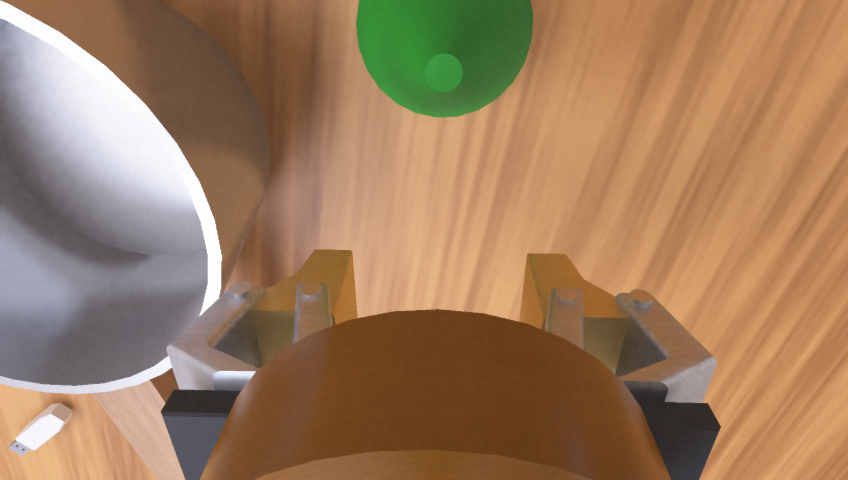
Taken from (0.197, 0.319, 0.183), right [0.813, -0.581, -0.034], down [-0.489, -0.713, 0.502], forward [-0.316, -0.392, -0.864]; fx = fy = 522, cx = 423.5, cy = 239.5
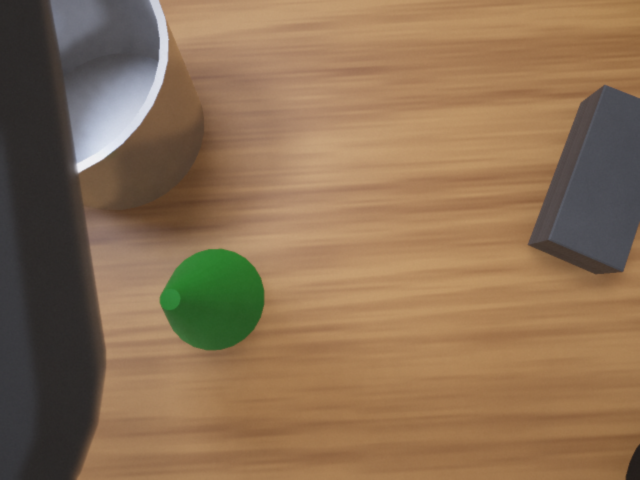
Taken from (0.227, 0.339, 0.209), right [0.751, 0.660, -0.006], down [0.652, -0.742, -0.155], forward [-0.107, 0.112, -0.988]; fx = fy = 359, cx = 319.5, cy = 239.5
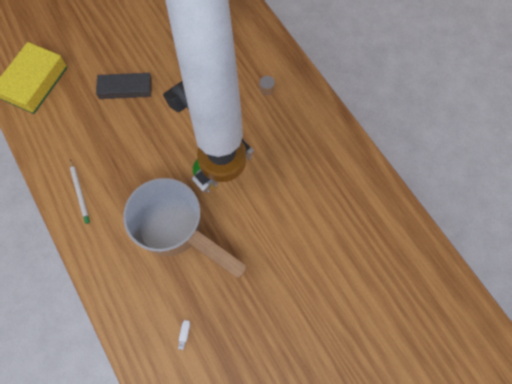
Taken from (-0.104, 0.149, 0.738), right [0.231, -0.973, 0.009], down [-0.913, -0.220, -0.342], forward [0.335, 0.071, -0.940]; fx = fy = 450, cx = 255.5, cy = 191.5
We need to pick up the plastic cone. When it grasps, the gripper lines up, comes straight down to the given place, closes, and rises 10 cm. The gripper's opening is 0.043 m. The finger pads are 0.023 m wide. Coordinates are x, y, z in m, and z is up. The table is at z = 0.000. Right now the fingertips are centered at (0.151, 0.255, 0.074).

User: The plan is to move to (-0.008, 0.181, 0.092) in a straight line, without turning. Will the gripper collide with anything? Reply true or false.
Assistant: false
